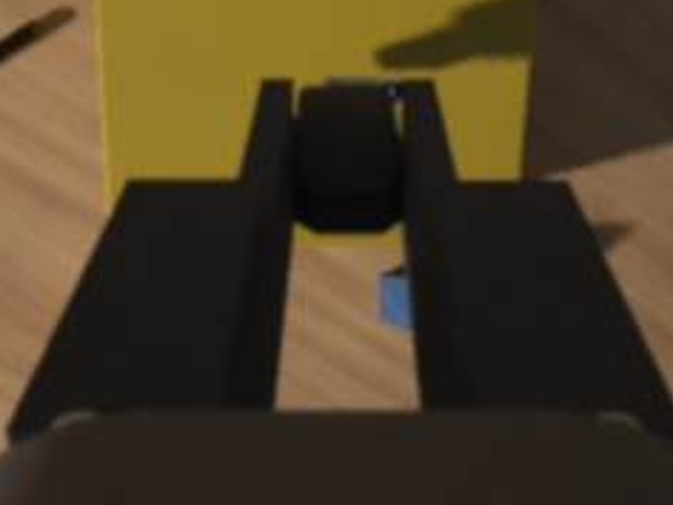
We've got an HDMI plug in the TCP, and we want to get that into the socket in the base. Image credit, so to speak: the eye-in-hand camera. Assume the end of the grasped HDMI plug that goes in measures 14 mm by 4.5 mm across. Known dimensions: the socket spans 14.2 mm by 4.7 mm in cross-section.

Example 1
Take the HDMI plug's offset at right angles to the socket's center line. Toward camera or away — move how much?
3 mm away from the camera.
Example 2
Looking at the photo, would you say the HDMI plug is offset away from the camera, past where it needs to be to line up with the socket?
No
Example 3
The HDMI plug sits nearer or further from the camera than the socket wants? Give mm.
Nearer, 3 mm.
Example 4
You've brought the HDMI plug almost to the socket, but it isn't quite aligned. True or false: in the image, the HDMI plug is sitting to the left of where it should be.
True
